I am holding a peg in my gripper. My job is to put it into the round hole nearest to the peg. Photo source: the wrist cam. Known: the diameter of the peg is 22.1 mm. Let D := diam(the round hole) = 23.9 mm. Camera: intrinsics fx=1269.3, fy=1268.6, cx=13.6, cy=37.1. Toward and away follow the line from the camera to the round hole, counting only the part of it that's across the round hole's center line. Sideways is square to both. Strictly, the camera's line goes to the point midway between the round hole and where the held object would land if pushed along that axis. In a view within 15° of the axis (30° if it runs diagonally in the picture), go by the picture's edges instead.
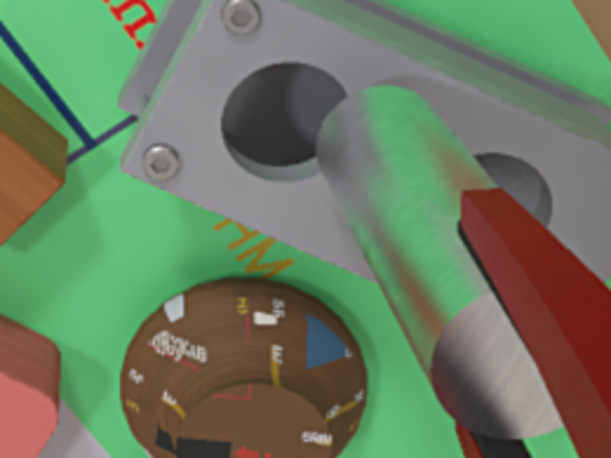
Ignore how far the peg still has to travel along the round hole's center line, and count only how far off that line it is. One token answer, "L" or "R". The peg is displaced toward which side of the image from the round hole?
R

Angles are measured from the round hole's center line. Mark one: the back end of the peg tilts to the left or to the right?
right
